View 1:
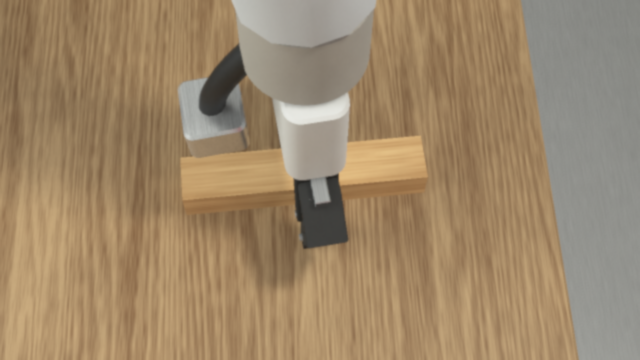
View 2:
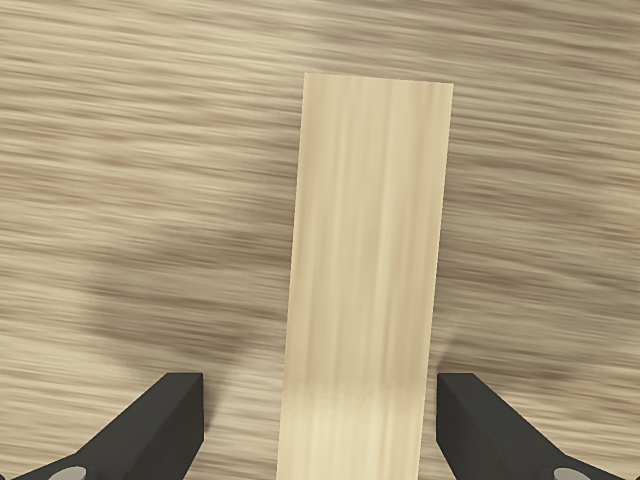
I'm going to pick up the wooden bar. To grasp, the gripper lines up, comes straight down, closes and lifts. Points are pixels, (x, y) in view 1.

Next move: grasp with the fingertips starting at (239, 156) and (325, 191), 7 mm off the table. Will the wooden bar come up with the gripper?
No
